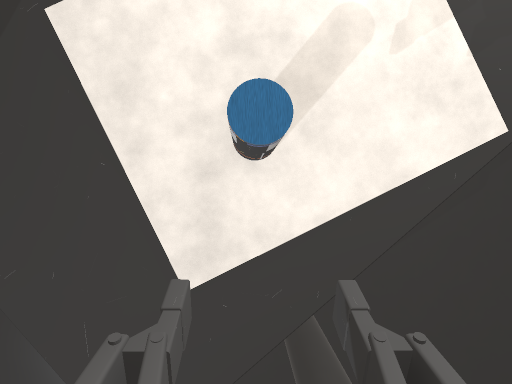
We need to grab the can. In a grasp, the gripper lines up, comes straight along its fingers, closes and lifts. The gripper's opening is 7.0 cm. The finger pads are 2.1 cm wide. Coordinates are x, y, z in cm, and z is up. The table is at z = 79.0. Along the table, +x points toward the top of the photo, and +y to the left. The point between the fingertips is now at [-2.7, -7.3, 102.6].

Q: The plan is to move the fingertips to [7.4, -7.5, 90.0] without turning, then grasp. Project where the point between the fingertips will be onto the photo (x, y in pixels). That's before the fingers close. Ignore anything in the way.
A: [256, 135]

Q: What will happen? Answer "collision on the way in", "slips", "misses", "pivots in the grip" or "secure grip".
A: secure grip

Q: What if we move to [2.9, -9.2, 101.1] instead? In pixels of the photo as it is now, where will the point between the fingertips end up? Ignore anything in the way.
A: [298, 184]

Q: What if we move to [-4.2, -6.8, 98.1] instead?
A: [251, 299]

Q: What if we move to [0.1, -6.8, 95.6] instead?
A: [250, 225]

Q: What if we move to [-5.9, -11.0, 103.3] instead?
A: [342, 371]
